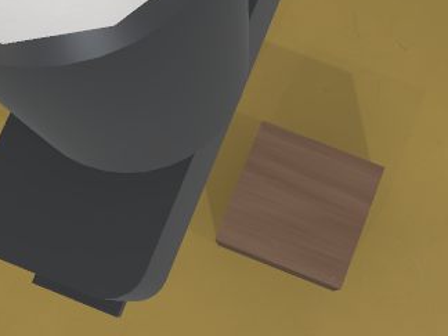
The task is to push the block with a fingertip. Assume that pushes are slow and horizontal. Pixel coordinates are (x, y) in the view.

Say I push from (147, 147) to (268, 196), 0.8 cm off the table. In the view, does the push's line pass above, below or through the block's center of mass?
Through it

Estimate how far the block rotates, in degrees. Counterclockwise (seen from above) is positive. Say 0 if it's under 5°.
0
